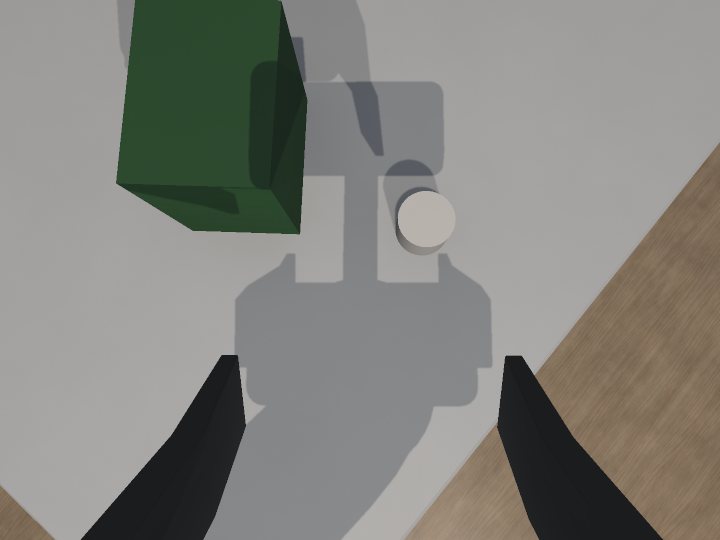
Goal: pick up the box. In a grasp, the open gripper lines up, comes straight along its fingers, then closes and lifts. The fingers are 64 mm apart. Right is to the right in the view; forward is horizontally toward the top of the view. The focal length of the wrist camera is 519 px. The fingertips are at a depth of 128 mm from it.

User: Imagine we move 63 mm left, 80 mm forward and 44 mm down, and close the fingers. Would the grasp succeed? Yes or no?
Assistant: Yes

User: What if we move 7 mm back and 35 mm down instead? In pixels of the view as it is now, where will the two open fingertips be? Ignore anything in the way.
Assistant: (268, 403) and (473, 404)
